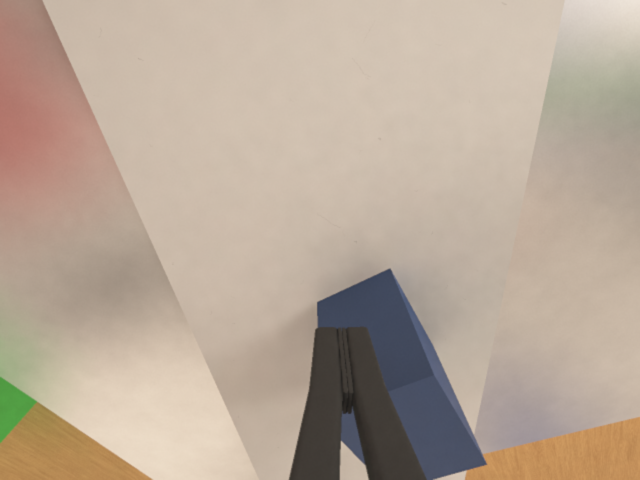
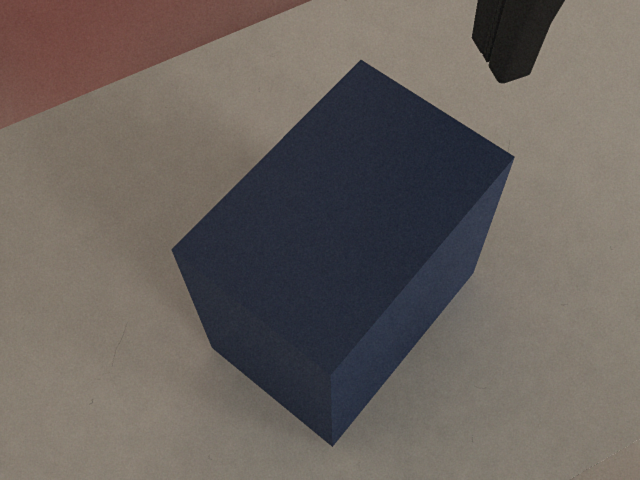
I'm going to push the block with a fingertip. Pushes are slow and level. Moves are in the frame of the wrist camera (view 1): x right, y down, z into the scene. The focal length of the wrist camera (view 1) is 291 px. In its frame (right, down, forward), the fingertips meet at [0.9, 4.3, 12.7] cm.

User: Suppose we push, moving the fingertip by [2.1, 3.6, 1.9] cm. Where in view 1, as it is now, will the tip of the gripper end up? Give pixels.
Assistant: [380, 395]

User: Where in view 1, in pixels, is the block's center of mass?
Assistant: [390, 372]

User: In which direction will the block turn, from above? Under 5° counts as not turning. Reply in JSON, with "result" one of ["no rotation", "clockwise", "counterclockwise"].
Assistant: {"result": "no rotation"}

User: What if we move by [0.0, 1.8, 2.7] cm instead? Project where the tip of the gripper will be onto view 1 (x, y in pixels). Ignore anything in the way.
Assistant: [337, 354]

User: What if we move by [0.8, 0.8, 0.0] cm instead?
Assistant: [359, 355]

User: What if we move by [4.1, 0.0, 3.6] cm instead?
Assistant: [410, 316]

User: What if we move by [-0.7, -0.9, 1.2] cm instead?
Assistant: [324, 310]

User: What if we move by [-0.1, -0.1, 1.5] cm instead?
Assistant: [337, 325]

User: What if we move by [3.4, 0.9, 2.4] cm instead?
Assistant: [402, 338]
